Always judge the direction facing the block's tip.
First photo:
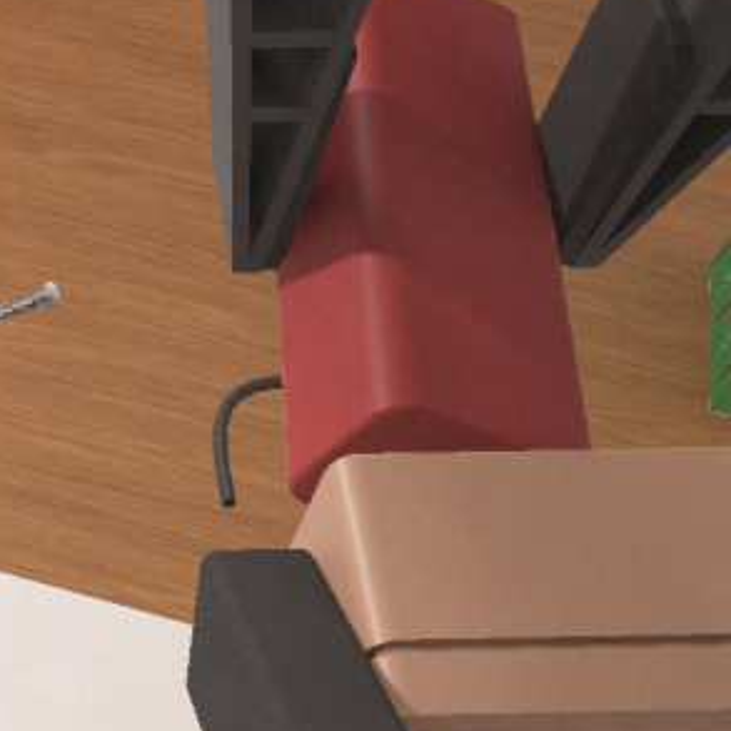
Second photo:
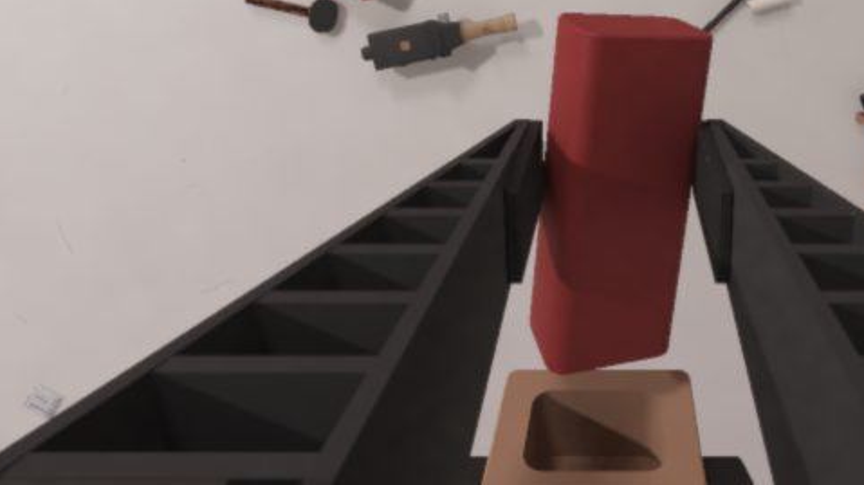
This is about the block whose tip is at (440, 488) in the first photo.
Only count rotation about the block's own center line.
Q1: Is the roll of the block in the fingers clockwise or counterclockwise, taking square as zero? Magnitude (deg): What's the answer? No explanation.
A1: Clockwise, 22°
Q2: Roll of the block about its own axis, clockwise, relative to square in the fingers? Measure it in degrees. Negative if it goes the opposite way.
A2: 22
